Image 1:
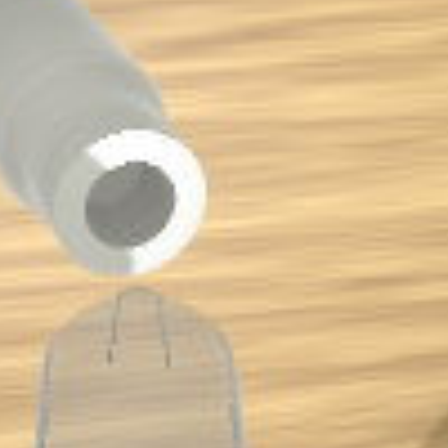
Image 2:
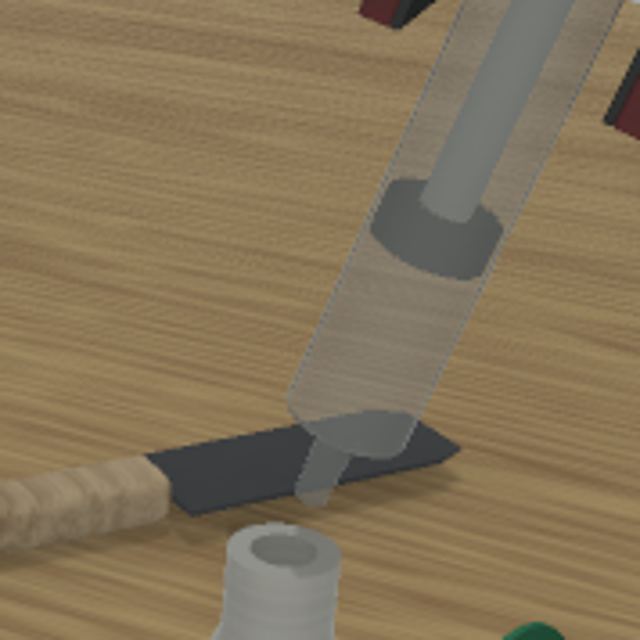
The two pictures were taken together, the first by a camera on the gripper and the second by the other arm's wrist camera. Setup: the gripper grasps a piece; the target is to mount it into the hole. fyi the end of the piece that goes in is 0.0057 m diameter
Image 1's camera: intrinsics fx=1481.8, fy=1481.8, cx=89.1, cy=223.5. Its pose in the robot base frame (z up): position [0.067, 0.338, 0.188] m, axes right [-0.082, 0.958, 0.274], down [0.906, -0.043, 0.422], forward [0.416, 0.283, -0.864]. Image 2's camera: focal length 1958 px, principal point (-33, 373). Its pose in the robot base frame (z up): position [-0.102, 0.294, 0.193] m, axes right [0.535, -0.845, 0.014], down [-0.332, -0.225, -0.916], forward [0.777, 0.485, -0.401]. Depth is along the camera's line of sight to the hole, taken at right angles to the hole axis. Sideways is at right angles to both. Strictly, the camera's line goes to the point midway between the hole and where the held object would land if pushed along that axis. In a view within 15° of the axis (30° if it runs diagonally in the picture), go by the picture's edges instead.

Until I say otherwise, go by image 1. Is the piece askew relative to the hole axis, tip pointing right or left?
right
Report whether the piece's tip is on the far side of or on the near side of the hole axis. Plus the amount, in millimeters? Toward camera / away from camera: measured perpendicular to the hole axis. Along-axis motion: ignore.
7.2 mm to the far side
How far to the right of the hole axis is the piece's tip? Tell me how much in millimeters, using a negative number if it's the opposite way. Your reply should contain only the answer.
-4.9
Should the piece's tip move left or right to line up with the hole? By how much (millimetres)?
4.9 mm right
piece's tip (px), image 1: (138, 303)
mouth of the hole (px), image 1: (130, 205)
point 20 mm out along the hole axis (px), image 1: (198, 299)
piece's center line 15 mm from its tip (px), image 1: (139, 387)
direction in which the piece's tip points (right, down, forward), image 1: [0.02, -0.45, 0.89]
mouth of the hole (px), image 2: (283, 550)
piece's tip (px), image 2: (309, 497)
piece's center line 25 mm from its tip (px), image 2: (377, 352)
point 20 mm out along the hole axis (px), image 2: (295, 420)
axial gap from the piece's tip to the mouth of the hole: 4.5 mm
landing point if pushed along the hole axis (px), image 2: (306, 525)
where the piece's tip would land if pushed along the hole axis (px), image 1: (125, 283)
